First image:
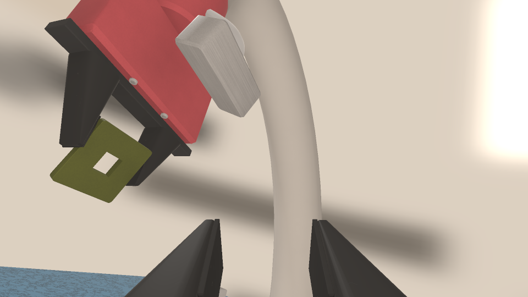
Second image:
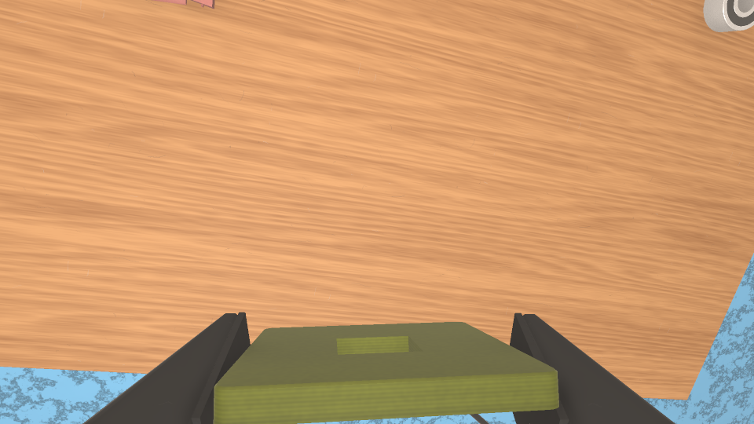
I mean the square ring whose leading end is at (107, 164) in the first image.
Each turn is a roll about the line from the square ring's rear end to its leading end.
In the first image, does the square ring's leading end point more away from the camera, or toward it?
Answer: toward

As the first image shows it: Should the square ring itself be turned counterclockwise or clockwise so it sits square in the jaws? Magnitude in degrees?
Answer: 6° clockwise
